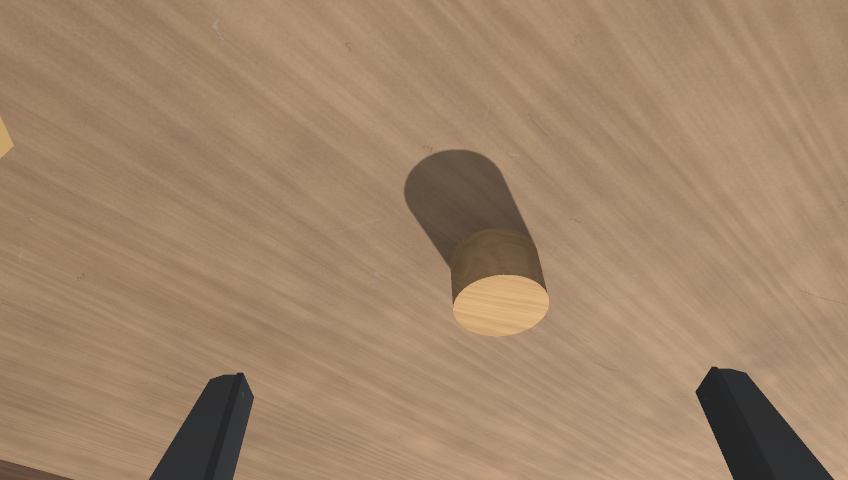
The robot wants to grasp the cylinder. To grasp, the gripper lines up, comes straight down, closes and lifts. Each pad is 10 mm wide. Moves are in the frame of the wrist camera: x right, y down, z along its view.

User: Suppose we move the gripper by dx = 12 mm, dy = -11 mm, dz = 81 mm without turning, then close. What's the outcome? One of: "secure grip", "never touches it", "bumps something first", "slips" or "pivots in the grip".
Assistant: secure grip

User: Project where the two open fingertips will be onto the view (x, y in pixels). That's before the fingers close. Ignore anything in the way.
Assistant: (357, 293) and (615, 289)
